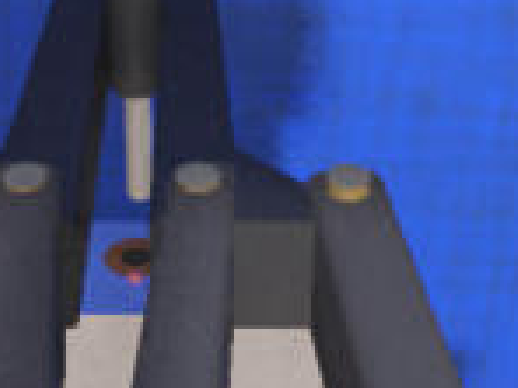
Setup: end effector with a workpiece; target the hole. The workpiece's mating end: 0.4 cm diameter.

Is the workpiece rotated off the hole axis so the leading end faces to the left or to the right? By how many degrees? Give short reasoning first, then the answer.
Leading end at [140, 194]
20 mm back along its center line: [136, 72]
If it were straight, that would be at [136, 71]
The difference has a component of 0.1 px to the right
At about 7.4 px/mm, that's 0.1 / 7.4 = 0.0 mm
Its back end leans asin(0.0 / 20) = 0° that way
=> 0°
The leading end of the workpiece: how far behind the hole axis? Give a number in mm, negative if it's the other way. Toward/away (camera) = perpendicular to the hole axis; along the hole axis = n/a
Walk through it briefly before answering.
Leading end at [140, 194], hole at [136, 257]
Gap along the axis ≈ 13.8 mm
Pushed straight in, it lands at [142, 273]
Its miss has a component of 16.1 px toward the viewer
Scale that way ≈ 4.15 px/mm
Offset = 16.1 / 4.15 = 3.9 mm
=> -3.9
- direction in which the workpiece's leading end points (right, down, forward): [0.00, 0.89, 0.46]
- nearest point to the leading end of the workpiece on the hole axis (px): [133, 179]
